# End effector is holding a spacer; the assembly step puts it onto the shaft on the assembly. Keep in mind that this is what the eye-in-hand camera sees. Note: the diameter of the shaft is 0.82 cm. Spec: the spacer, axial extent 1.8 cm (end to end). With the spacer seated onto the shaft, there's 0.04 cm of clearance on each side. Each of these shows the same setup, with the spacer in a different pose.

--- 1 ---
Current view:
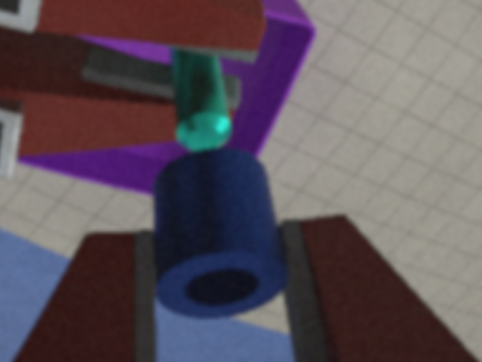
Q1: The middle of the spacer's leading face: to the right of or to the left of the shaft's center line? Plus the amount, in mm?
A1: 0.0 mm
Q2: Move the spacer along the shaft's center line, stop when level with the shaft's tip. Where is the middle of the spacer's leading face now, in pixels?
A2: x=204, y=139

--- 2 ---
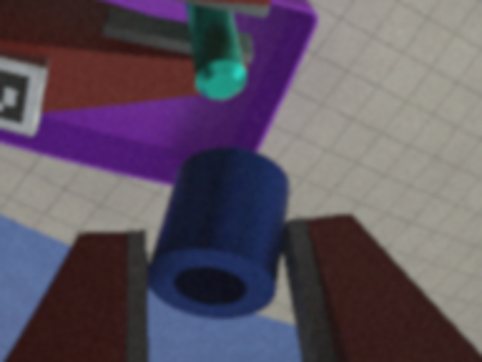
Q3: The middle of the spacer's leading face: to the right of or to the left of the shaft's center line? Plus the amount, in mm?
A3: 0.8 mm left
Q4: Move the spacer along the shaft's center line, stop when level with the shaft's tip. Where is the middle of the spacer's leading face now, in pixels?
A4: x=218, y=97

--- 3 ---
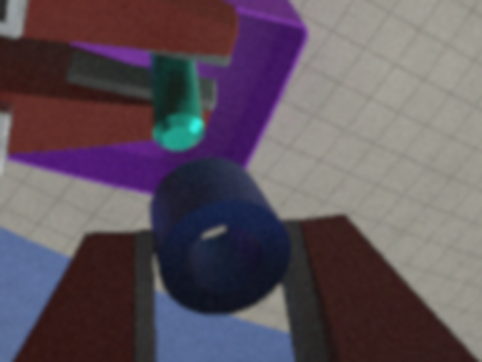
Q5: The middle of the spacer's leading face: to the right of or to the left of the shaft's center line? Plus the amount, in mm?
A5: 2.9 mm right
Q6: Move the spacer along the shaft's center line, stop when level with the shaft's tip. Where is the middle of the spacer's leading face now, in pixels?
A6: x=197, y=133

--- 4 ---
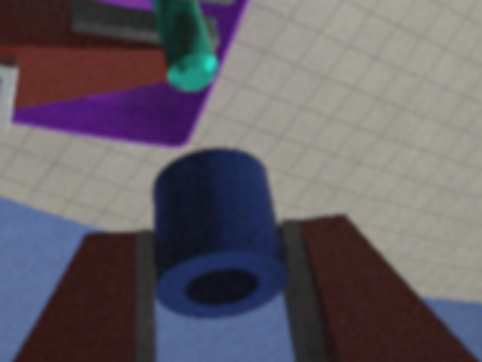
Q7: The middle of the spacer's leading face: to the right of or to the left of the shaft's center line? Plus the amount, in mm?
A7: 1.9 mm left
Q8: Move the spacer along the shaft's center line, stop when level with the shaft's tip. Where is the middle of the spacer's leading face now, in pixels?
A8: x=183, y=81

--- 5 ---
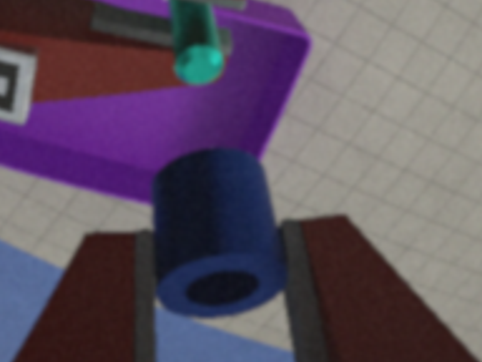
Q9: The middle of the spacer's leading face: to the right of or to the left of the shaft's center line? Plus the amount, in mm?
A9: 1.1 mm left
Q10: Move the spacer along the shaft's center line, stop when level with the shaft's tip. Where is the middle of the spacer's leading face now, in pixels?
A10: x=194, y=77

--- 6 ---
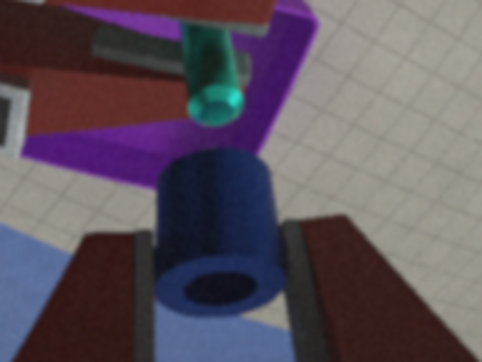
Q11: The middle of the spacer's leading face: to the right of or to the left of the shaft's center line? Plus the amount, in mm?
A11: 1.8 mm left
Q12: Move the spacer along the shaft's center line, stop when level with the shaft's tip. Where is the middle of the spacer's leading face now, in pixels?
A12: x=207, y=132

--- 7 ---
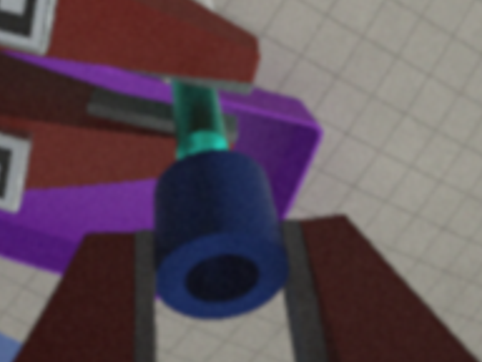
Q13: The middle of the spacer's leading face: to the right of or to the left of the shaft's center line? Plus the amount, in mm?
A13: 0.3 mm right
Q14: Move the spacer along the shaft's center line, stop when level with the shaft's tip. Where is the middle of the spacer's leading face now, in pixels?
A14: x=203, y=144

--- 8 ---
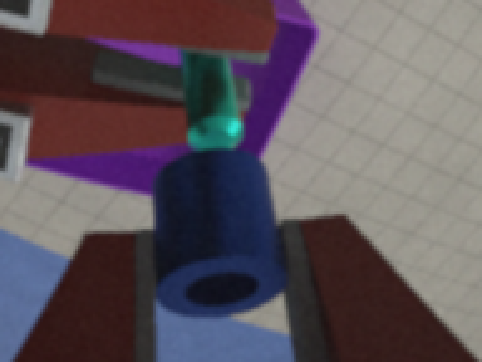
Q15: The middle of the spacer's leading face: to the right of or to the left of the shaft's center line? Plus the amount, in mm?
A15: 1.6 mm left
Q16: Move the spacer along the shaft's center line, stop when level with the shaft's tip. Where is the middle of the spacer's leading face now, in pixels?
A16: x=205, y=142
